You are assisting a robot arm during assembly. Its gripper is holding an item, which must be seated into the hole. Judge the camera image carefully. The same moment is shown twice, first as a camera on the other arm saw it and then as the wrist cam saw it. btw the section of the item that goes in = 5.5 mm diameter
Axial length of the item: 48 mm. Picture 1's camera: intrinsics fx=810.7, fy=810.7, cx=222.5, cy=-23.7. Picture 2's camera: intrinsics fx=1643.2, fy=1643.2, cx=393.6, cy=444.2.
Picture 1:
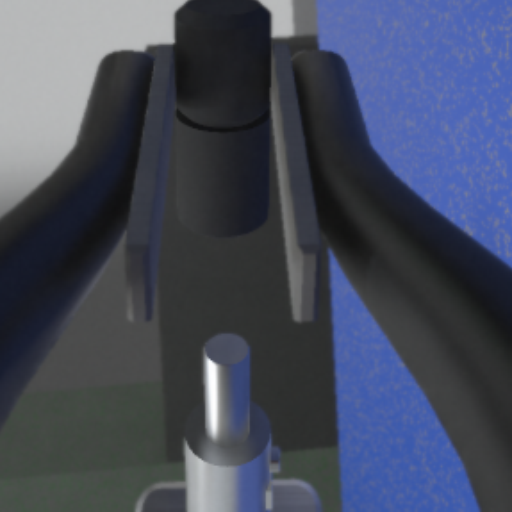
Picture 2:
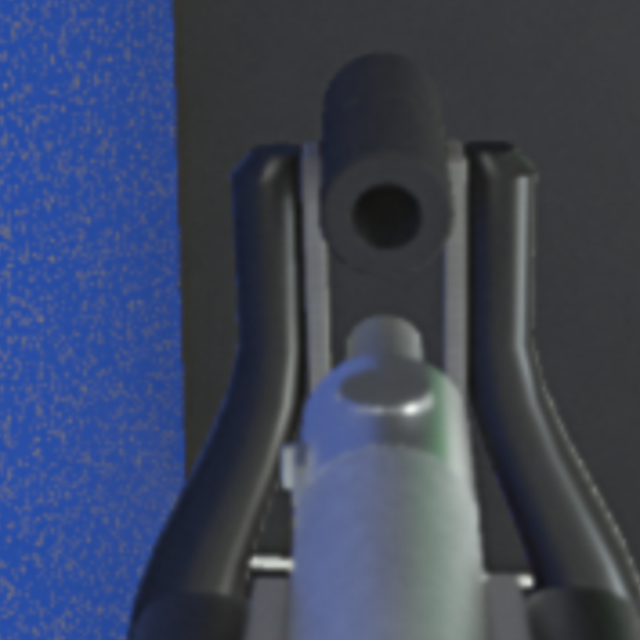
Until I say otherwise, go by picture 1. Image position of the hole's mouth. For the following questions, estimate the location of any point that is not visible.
(222, 214)
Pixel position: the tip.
(226, 348)
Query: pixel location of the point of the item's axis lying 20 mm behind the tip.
(228, 476)
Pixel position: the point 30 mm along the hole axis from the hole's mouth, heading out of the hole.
(222, 422)
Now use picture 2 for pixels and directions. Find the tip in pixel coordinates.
(384, 348)
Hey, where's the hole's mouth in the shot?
(386, 217)
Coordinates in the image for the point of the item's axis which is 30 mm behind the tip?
(387, 574)
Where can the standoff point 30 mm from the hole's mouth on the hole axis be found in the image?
(394, 402)
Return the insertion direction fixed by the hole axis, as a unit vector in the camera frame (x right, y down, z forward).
[-0.02, -0.52, 0.86]
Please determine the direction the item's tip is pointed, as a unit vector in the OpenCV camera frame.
[-0.01, -0.48, 0.88]
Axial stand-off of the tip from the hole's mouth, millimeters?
16.2 mm
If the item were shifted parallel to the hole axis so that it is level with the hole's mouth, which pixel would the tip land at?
(381, 255)
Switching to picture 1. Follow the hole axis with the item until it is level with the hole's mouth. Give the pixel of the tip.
(226, 229)
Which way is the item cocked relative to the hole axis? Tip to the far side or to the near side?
near side
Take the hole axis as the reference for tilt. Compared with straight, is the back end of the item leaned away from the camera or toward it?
Away from the camera
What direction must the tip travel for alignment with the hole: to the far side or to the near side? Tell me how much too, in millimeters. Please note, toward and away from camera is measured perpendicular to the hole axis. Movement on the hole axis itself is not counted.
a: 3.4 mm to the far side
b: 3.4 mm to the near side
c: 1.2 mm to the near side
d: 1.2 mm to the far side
a
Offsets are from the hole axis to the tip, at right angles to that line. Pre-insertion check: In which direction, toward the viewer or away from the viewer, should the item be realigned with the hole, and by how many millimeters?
Away from the viewer, 3.4 mm
